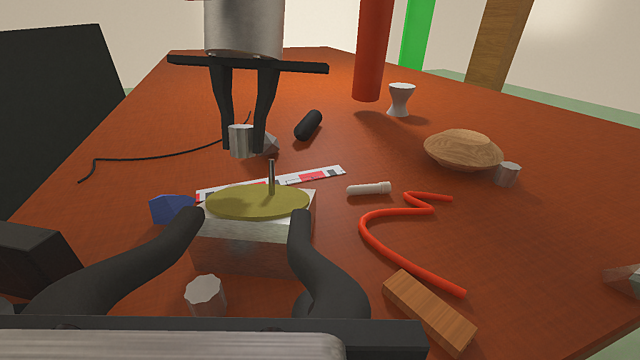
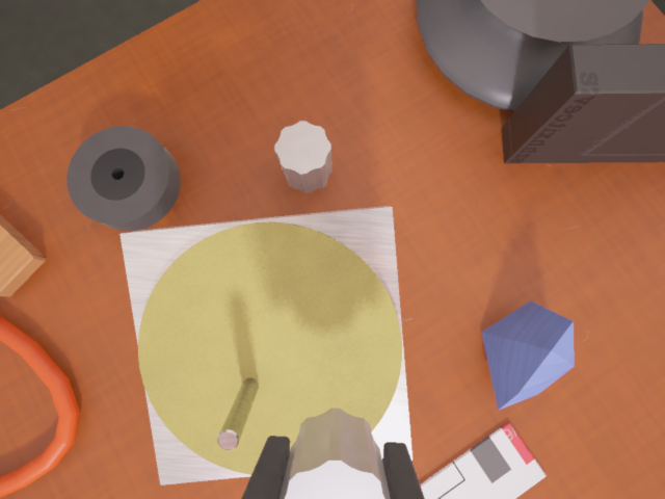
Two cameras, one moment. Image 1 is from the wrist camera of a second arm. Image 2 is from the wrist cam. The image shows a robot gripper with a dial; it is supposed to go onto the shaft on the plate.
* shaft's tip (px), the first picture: [271, 159]
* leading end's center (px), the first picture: [243, 155]
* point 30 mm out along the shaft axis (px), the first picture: [271, 120]
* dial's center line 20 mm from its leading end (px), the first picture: [241, 130]
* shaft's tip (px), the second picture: [227, 440]
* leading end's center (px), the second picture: [335, 451]
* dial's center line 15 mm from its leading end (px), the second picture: [334, 489]
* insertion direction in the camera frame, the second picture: [-0.01, -0.12, 0.99]
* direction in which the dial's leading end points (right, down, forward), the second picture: [0.01, -0.02, 1.00]
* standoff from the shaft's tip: 1.2 mm
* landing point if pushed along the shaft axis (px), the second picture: [335, 448]
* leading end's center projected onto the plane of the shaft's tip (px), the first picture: [243, 156]
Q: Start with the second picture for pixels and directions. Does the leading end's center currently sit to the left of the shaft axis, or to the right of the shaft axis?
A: right
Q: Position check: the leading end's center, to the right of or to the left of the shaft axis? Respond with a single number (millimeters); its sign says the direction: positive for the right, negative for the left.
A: 25.1
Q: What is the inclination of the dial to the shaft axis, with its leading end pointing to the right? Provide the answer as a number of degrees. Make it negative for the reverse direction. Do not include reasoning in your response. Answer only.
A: 2
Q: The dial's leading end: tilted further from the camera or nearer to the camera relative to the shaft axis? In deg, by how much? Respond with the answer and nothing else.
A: further, 6°
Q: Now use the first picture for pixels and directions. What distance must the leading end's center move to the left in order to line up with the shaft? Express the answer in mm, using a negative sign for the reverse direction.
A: -22.0
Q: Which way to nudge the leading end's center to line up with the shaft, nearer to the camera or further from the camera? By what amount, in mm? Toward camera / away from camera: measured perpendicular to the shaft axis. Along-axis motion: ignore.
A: nearer, 12.3 mm
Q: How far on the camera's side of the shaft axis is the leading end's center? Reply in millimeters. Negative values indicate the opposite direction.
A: -12.3
